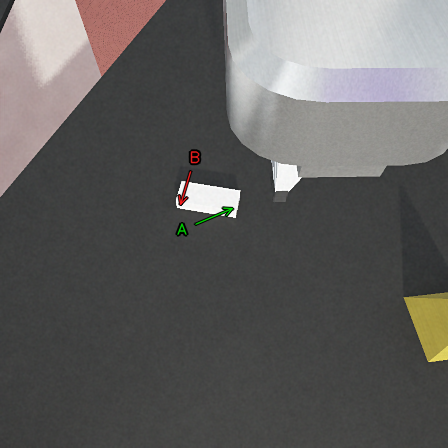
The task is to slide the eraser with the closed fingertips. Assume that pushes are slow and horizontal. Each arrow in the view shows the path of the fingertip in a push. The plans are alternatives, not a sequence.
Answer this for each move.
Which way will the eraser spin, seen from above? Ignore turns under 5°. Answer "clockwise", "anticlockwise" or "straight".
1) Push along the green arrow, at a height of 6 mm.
anticlockwise
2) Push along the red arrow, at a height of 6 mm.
anticlockwise
